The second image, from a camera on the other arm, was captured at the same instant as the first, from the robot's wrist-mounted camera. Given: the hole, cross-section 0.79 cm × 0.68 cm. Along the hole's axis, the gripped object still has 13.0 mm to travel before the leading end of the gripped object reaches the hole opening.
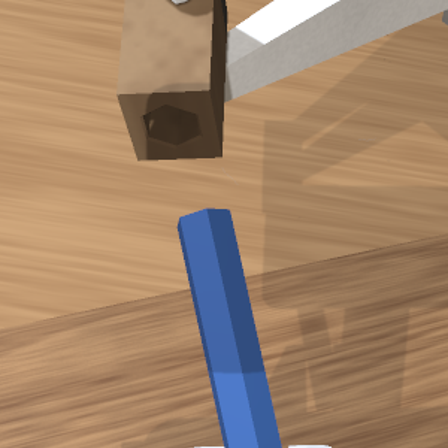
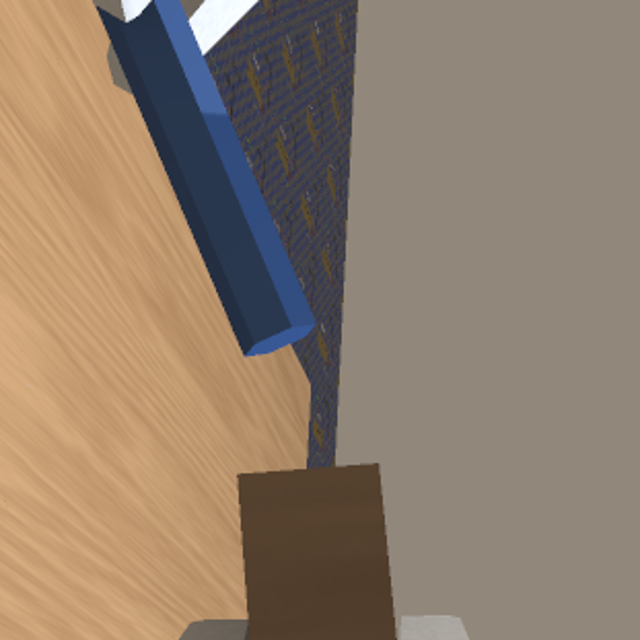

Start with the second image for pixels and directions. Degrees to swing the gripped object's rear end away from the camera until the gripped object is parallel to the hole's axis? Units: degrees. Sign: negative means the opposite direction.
12

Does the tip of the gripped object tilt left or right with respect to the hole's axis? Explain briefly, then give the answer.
Tip at (280, 340)
30 mm back along its center line: (151, 36)
If it were straight, that would be at (255, 52)
The difference has a component of 99.0 px left
At about 10.67 px/mm, that's 99.0 / 10.67 = 9.3 mm
Its rear end leans asin(9.3 / 30) = 18° that way, so its tip points right
=> Right

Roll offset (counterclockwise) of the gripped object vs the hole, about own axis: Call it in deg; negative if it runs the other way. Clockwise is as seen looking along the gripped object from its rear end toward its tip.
-13

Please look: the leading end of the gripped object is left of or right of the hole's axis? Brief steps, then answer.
Tip at (280, 340), hole at (308, 488)
Gap along the axis ≈ 13.0 mm
Pushed straight in, it lands at (291, 474)
Its miss has a component of 16.0 px left
Scale that way ≈ 10.94 px/mm
Offset = 16.0 / 10.94 = 1.5 mm
=> Left

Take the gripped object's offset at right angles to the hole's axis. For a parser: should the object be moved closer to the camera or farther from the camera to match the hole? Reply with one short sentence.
It should be moved farther from the camera.

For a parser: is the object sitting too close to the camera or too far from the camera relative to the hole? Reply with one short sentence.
It is too close to the camera.
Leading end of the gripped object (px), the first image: (203, 218)
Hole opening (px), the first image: (171, 127)
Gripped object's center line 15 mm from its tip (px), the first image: (228, 334)
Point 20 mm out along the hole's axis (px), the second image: (291, 291)
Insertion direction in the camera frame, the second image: [0.10, 0.97, -0.21]
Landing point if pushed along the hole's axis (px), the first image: (207, 134)
